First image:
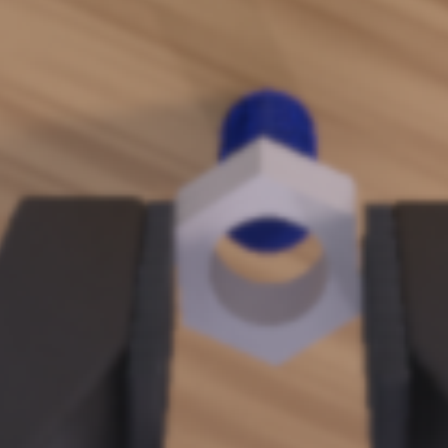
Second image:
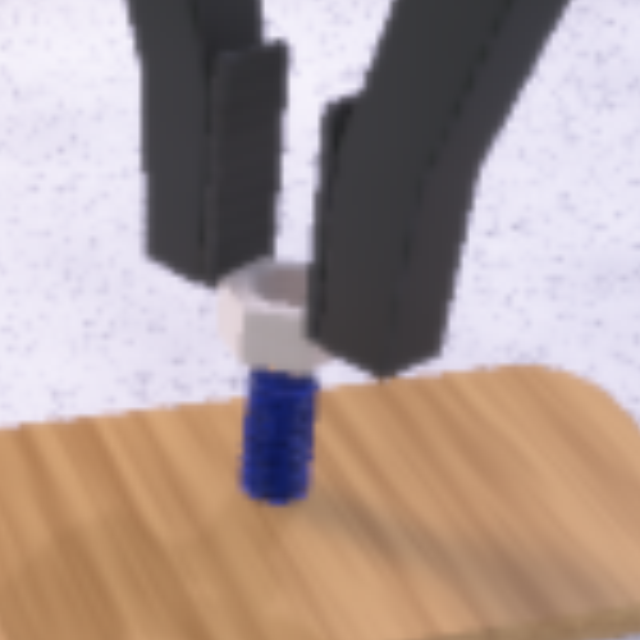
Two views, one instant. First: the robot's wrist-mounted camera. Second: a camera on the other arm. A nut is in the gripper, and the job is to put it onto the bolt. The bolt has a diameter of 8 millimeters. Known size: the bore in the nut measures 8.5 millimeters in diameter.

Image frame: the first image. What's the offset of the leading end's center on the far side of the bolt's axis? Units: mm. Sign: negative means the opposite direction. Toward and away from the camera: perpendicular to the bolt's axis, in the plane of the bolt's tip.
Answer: 0.0
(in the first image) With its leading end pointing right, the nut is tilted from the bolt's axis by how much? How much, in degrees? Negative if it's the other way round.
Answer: 0
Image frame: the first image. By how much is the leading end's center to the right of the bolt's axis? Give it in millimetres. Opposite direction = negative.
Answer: 0.2
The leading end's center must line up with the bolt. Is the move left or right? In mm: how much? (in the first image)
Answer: 0.2 mm left
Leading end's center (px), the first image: (269, 229)
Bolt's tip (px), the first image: (267, 208)
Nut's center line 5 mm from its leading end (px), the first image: (268, 260)
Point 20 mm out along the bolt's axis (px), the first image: (266, 333)
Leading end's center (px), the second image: (284, 344)
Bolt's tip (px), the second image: (283, 375)
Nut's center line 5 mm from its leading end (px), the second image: (287, 302)
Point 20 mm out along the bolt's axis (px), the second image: (296, 206)
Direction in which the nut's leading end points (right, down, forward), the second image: [-0.05, 0.84, 0.54]
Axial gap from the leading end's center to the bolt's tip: 3.8 mm
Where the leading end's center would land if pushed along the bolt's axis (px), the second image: (281, 375)
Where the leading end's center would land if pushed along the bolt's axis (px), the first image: (269, 207)
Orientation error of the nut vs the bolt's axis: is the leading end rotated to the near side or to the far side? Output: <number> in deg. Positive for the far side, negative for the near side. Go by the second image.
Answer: 0
